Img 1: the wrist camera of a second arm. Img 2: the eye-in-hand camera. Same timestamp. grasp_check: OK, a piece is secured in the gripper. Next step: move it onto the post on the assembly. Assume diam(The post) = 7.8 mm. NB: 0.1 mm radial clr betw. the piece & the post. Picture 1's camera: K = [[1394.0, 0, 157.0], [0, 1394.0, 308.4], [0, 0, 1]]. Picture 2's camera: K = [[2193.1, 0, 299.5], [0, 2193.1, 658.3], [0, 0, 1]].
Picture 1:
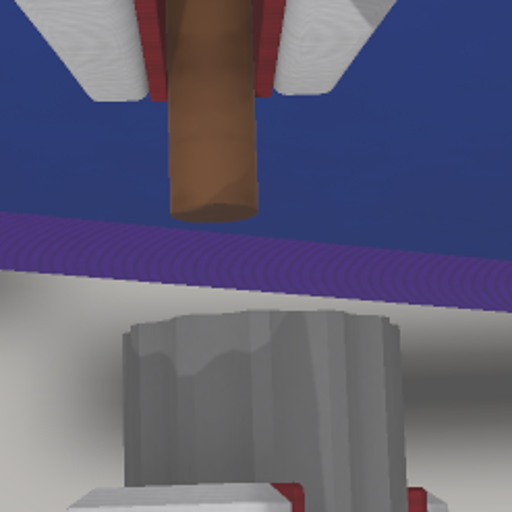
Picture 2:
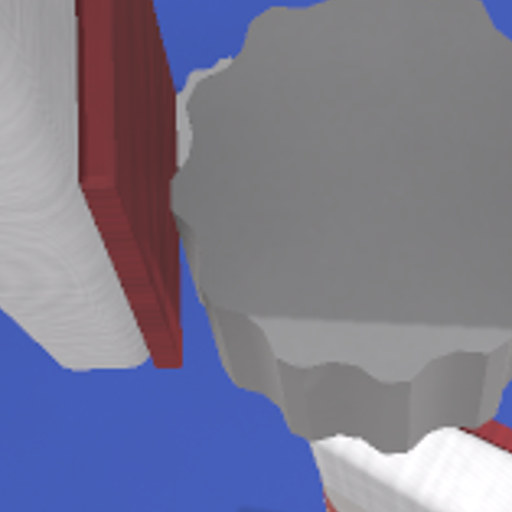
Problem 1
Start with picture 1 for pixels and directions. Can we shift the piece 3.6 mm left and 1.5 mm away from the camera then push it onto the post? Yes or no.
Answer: Yes. It's already straight, so go ahead.
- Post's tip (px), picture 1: (214, 213)
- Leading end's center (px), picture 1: (259, 330)
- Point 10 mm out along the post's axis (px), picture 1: (217, 324)
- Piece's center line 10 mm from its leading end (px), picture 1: (263, 446)
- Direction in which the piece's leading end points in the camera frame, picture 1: [-0.02, -0.99, 0.16]
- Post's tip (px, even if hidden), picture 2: (385, 266)
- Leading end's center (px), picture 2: (381, 274)
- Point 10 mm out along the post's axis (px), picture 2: (385, 220)
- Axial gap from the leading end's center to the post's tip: 10.8 mm
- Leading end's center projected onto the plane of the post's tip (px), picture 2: (381, 320)
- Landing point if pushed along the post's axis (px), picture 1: (255, 208)
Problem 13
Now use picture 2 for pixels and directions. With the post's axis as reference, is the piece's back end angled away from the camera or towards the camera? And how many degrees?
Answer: 0°
